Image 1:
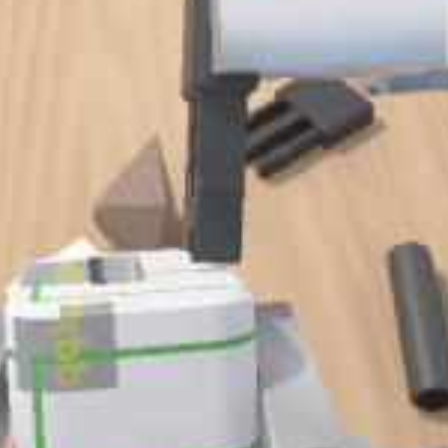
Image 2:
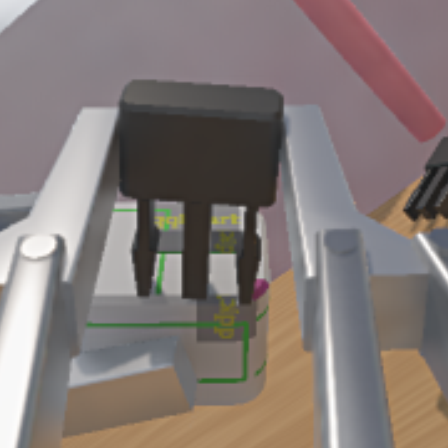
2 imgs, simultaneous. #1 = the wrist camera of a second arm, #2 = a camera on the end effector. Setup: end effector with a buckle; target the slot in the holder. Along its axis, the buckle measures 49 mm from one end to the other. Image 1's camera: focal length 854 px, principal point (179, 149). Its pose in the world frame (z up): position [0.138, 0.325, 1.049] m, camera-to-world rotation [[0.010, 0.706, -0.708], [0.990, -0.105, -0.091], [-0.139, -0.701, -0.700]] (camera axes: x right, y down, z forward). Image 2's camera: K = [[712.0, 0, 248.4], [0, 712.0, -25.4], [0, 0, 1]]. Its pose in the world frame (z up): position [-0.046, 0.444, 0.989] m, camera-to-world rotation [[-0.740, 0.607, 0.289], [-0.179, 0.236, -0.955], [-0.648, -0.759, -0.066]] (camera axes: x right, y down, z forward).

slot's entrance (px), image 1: (115, 268)
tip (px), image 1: (209, 254)
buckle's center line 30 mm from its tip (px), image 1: (216, 77)
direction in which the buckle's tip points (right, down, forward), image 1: [-0.04, 1.00, -0.01]
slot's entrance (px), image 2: (192, 242)
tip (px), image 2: (195, 286)
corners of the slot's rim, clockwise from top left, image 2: (135, 230), (251, 230), (252, 254), (131, 254)
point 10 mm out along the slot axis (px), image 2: (192, 206)
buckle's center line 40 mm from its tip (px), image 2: (201, 133)
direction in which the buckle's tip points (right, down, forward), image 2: [-0.06, 0.92, 0.39]
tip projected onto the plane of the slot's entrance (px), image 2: (195, 290)
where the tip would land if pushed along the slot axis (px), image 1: (209, 260)

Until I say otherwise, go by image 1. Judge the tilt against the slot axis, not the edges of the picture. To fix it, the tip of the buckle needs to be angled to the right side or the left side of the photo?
It needs to be angled to the right side.

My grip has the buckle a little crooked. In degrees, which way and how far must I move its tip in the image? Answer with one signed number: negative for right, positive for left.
-5°

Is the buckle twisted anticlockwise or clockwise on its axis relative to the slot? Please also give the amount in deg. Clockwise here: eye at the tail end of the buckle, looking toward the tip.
clockwise, 4°

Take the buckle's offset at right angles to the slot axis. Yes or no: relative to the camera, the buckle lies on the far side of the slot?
Yes

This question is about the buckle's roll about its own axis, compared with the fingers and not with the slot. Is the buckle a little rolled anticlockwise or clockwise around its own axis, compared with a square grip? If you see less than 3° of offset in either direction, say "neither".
clockwise

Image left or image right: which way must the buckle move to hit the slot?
Image left

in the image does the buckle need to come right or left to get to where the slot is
left
